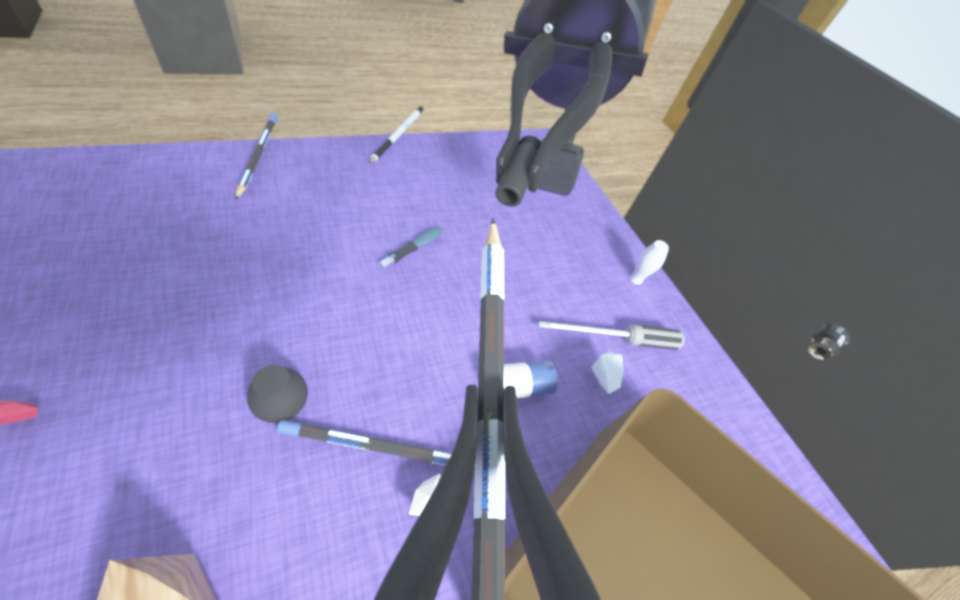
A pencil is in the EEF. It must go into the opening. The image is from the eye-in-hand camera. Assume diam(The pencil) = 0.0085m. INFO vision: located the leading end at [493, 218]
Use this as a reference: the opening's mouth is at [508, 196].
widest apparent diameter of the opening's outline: 20 px
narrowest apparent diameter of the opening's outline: 15 px
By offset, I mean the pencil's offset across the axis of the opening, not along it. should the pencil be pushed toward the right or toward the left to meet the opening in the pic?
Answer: toward the right
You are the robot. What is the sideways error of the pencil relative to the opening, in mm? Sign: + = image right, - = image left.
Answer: -1.9 mm
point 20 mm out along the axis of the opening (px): [493, 228]
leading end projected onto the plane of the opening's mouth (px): [507, 187]
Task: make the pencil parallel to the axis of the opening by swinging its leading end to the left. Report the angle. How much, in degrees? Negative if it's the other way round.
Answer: -18
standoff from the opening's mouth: 19.2 mm
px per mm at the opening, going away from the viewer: 1.6
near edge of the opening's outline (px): [511, 189]
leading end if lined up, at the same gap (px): [494, 227]
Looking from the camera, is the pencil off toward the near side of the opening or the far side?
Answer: Near side
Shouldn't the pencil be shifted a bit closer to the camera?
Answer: No
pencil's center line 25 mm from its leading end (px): [492, 266]
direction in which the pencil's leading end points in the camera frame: [0.03, -0.85, 0.53]
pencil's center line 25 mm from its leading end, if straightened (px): [472, 263]
